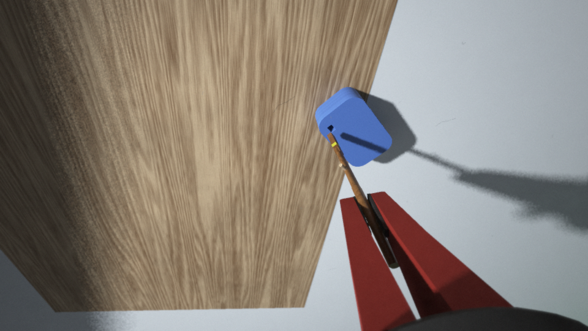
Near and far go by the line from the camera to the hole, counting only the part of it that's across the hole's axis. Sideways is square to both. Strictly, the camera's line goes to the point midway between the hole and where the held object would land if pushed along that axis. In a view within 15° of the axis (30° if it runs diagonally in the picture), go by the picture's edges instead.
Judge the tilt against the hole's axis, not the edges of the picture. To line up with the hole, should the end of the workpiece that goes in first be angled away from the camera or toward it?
away

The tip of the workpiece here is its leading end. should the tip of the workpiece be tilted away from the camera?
yes

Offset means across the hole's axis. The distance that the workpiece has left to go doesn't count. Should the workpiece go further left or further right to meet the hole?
right

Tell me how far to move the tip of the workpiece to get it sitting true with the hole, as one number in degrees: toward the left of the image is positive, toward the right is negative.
-4°
